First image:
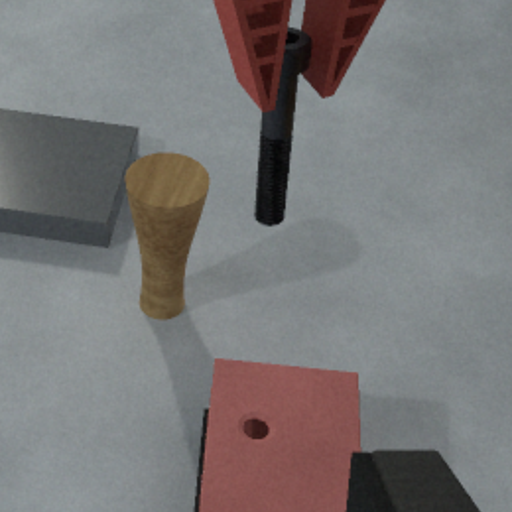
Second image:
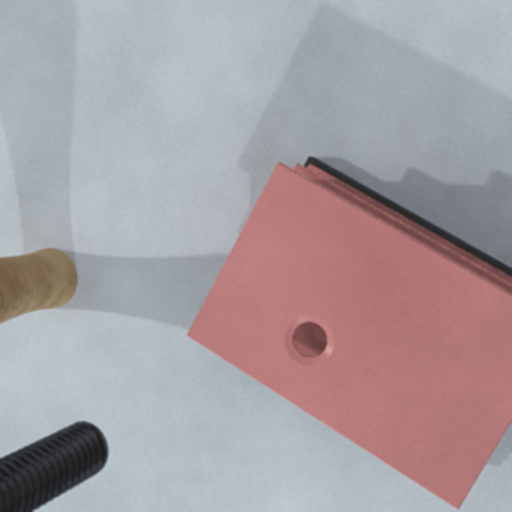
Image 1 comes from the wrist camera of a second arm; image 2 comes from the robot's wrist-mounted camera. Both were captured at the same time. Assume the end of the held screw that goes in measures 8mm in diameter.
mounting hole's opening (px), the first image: (256, 426)
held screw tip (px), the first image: (269, 217)
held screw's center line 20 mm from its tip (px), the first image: (274, 151)
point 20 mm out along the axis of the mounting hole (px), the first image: (263, 389)
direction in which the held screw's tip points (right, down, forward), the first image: [0.01, 0.70, 0.71]
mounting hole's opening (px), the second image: (308, 340)
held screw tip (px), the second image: (86, 447)
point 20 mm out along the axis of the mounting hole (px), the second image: (285, 359)
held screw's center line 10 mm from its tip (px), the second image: (39, 472)
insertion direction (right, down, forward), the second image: [0.24, -0.01, 0.97]
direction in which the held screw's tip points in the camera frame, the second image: [0.35, -0.02, 0.94]
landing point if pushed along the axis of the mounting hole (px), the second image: (259, 338)
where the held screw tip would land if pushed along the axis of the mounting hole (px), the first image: (239, 398)
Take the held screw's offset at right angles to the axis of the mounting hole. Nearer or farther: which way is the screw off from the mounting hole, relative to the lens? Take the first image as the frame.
Farther
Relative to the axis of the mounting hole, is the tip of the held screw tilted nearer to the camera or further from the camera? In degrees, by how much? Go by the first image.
5 deg nearer
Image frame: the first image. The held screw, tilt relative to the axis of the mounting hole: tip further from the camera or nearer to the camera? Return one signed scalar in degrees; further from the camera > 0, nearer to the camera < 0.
-5
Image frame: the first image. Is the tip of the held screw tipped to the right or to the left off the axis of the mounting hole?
right
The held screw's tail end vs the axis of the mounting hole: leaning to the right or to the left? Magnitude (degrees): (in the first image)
4 deg left
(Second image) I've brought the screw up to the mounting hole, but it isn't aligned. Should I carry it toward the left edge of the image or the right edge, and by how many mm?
The right edge, 12.2 mm
